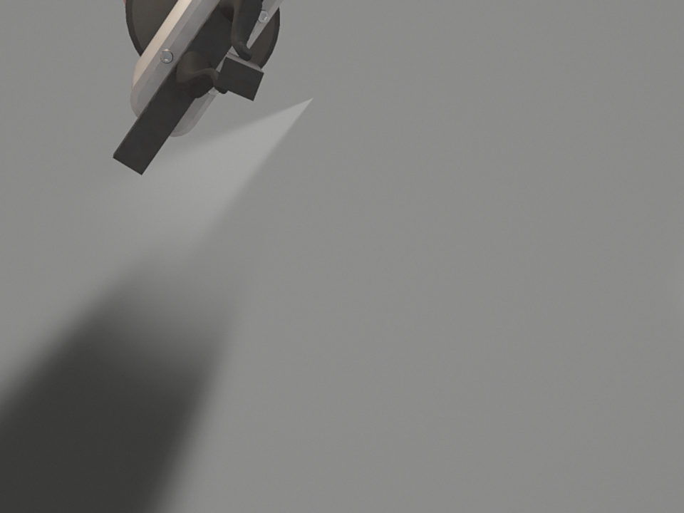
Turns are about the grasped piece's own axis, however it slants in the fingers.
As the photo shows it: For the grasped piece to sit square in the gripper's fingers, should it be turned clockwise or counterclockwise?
Clockwise
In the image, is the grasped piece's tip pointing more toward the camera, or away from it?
Toward
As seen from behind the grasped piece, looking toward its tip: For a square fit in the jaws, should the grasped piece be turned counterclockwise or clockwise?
Counterclockwise
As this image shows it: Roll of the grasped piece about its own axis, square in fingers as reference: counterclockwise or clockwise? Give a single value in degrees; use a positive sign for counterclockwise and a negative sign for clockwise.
14.1
